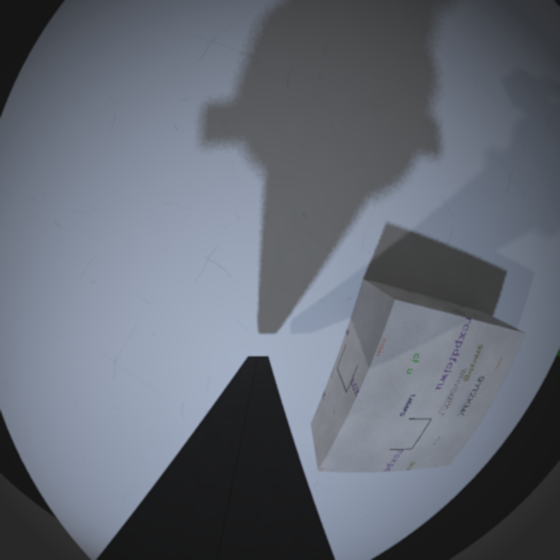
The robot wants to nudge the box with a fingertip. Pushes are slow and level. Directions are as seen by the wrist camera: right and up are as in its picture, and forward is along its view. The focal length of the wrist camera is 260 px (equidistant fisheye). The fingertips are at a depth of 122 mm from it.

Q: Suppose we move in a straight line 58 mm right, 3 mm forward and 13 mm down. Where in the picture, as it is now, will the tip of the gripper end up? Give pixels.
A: [370, 379]

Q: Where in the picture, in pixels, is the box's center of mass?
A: [419, 388]

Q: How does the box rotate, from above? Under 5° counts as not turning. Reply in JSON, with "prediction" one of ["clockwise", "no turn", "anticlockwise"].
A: {"prediction": "no turn"}
